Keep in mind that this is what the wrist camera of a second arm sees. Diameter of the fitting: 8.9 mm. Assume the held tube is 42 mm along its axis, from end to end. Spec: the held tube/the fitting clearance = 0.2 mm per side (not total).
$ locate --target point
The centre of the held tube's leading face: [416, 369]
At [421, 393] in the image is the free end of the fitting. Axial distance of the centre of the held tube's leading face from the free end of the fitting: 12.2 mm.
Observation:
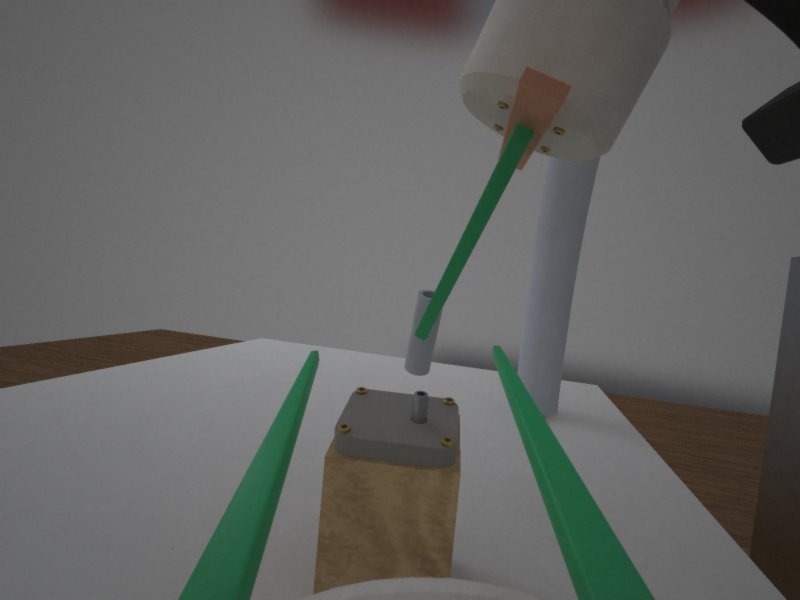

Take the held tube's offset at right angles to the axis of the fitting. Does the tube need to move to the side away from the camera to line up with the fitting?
No
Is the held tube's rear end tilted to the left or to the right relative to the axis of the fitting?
right
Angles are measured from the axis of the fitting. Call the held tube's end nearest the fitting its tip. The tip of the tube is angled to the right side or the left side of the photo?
It is angled to the left side.
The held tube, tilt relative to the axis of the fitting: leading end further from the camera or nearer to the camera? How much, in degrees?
further, 6°
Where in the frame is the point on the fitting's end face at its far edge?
[421, 390]
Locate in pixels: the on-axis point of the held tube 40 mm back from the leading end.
[430, 299]
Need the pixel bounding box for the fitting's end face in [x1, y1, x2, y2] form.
[414, 390, 427, 397]
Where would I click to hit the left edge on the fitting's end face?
[414, 393]
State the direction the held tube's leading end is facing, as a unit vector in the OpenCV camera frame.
[-0.16, 0.91, 0.38]
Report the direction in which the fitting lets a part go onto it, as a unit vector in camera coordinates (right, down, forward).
[-0.07, 0.96, 0.27]
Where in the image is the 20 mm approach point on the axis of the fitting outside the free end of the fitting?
[424, 358]
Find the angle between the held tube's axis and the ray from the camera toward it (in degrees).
59°
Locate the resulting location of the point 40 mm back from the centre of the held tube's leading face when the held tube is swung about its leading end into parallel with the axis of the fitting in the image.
[422, 295]
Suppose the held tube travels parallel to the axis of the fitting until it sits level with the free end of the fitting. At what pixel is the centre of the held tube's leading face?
[415, 389]
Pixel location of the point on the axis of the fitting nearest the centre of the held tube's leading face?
[423, 372]
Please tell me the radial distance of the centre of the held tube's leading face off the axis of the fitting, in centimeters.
0.5 cm
